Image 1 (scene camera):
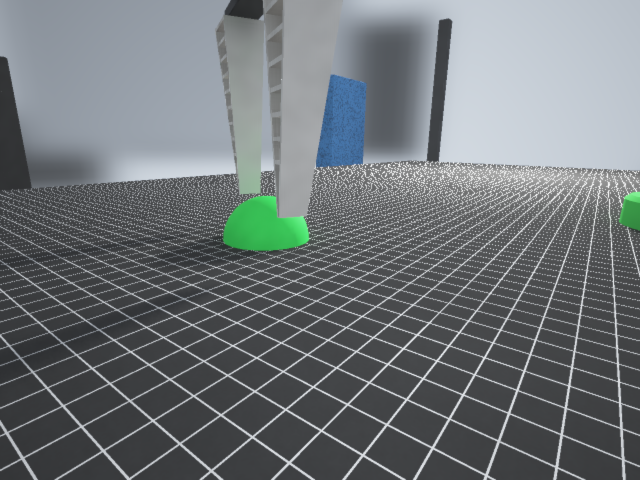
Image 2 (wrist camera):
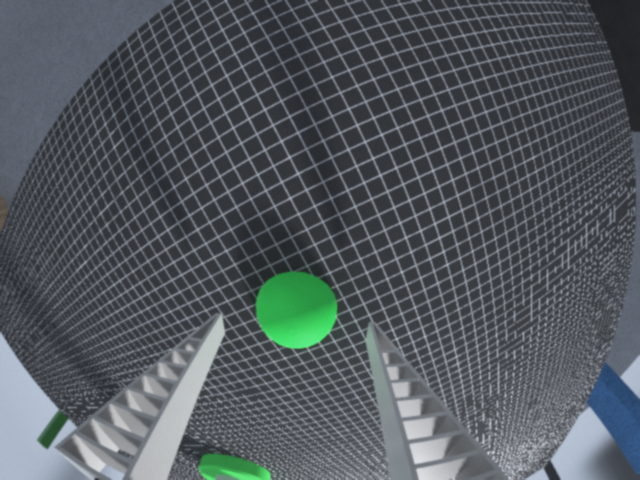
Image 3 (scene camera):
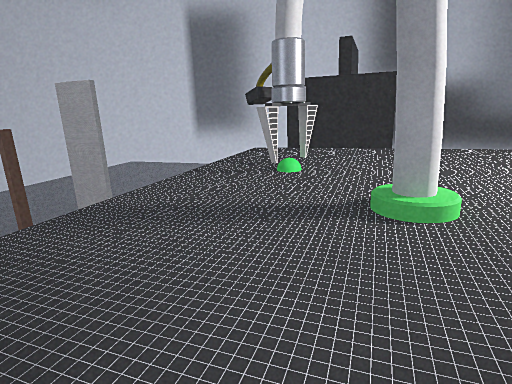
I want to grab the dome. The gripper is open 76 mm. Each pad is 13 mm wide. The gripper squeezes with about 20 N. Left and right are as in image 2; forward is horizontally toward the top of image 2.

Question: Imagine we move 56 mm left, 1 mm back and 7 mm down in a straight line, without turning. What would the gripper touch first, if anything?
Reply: The dome
